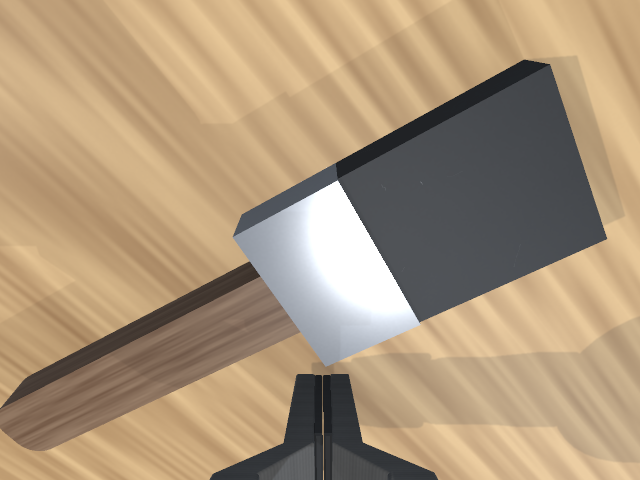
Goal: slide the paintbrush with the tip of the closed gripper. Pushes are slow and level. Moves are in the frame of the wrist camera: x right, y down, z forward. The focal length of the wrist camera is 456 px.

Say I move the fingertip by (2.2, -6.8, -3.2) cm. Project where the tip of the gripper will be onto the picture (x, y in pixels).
(427, 143)

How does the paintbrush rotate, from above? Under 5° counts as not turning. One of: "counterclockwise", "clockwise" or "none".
counterclockwise
